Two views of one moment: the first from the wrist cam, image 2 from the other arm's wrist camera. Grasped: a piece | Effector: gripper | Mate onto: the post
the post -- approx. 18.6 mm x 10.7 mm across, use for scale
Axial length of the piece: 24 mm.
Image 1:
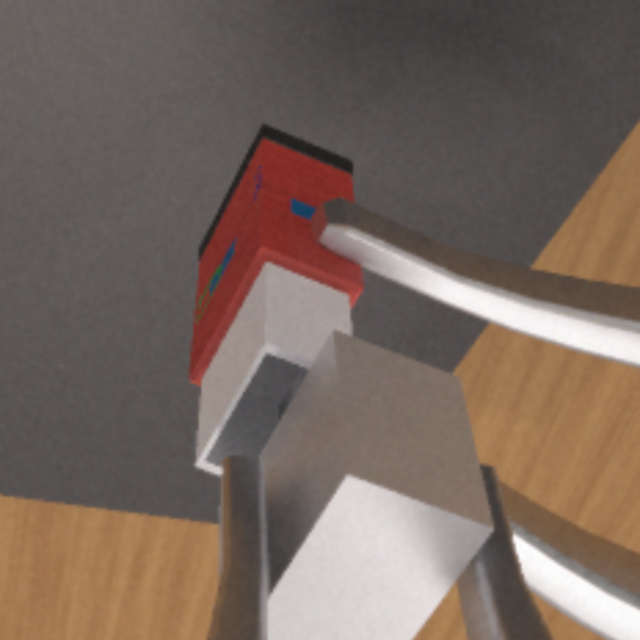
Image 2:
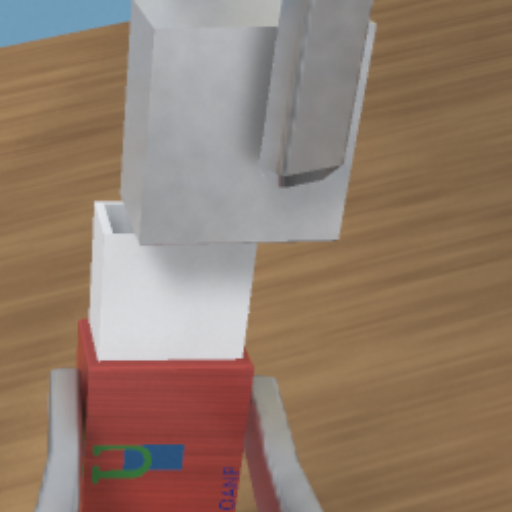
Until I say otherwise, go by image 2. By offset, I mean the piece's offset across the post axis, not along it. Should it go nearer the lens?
No

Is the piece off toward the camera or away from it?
toward

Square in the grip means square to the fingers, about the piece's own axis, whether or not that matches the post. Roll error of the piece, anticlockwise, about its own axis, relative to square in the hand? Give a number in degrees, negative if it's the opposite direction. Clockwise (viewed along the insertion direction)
-22

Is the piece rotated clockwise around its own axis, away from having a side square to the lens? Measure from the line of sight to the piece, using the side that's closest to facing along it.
No

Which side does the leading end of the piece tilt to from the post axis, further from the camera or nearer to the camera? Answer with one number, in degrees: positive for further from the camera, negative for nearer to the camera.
1
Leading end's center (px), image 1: (347, 430)
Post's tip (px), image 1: (273, 423)
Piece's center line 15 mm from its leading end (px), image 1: (356, 520)
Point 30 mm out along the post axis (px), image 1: (272, 614)
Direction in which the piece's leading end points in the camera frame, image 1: [0.10, -0.55, 0.83]
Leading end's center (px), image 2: (223, 218)
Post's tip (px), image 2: (173, 217)
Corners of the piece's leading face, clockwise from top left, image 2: (119, 196), (298, 192), (337, 242), (138, 246)
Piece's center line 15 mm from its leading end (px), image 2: (237, 94)
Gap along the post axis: 2.6 mm
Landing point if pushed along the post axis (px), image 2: (220, 238)
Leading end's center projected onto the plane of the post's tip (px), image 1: (346, 415)

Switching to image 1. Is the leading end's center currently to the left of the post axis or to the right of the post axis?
Right

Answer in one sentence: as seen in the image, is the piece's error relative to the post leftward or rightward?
Its error is rightward.
